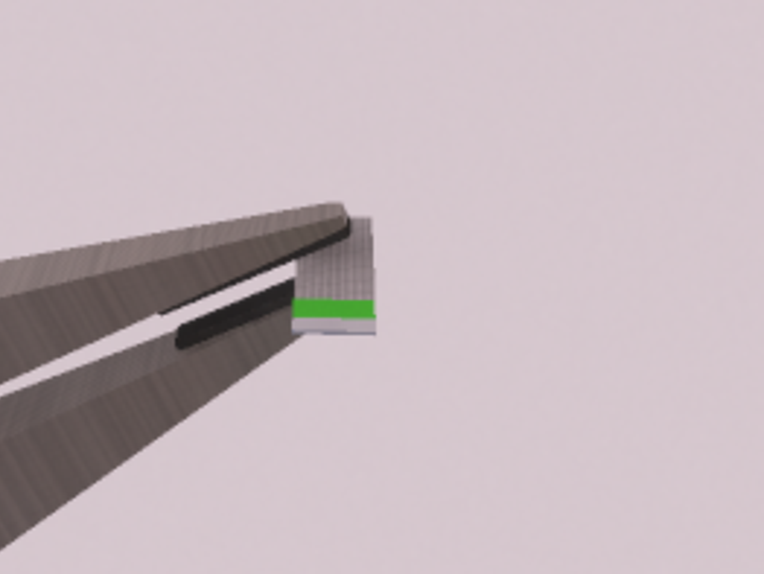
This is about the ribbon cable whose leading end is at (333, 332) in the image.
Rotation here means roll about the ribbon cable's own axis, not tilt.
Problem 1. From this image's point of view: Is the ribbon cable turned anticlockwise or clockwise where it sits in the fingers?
clockwise
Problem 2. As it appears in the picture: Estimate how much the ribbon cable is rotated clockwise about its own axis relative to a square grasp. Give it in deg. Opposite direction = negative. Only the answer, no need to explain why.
26.7
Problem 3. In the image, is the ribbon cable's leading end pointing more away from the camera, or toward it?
toward
